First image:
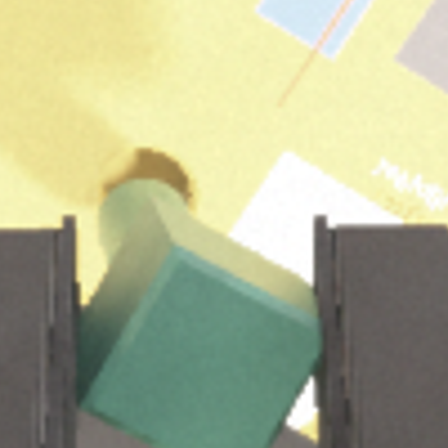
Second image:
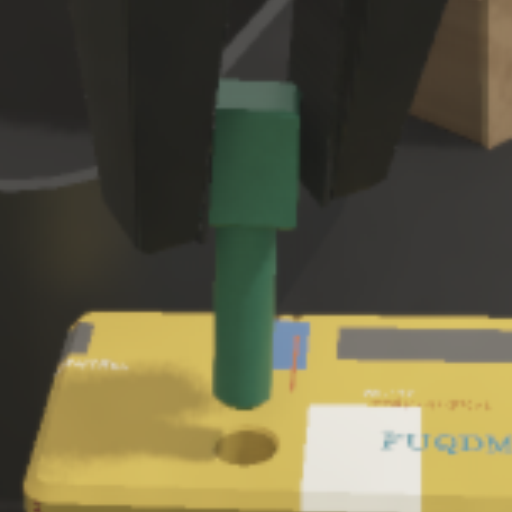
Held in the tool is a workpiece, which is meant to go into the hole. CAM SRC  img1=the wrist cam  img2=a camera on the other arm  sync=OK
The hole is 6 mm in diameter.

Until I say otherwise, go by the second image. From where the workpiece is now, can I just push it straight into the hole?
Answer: Not yet. Tilt the workpiece's tail end 4° left and 7° to the near side, pivoting on its tip. Then slide it straight in.
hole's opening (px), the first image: (143, 196)
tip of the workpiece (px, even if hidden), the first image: (141, 222)
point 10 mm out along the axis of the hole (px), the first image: (141, 248)
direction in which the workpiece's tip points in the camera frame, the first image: [-0.15, -0.28, 0.95]
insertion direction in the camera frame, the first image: [-0.03, -0.35, 0.93]
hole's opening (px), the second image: (244, 444)
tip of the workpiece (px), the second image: (241, 400)
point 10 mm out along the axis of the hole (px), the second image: (239, 355)
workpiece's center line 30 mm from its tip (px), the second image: (249, 101)
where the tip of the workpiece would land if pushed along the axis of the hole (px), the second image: (244, 444)
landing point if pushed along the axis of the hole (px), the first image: (142, 196)
